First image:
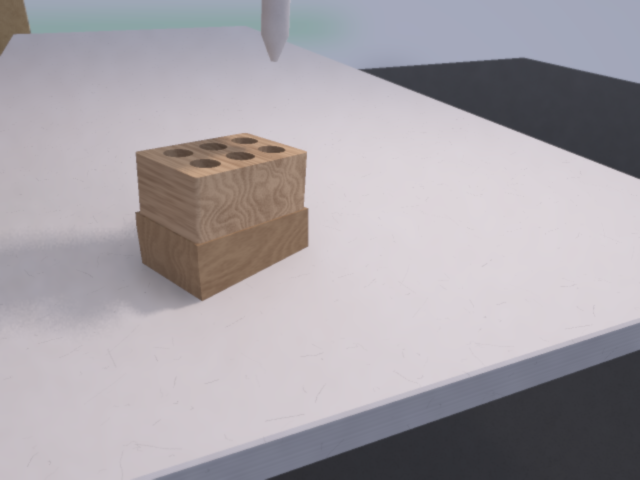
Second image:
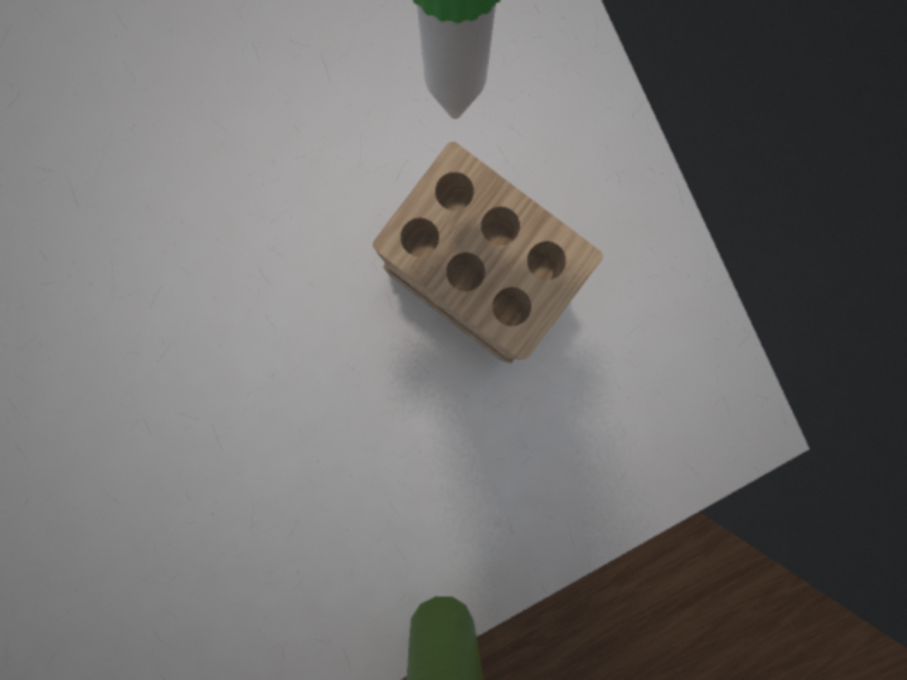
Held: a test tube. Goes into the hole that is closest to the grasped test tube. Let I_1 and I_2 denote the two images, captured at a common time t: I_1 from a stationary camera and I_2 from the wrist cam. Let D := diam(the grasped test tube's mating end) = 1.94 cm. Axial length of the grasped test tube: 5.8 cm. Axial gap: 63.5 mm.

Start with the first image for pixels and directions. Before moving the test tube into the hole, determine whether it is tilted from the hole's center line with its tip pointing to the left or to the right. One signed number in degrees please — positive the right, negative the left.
0.0
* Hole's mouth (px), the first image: (271, 149)
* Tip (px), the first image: (274, 61)
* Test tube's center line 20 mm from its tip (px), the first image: (275, 31)
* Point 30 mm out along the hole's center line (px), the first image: (272, 109)
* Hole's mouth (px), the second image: (454, 191)
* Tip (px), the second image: (455, 112)
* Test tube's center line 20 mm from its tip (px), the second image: (455, 67)
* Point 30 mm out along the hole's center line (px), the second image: (454, 161)
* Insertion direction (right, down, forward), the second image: [0.00, 0.01, 1.00]
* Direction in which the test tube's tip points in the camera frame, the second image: [0.00, 0.01, 1.00]
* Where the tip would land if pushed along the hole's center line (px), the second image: (454, 191)
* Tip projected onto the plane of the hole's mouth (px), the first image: (271, 149)
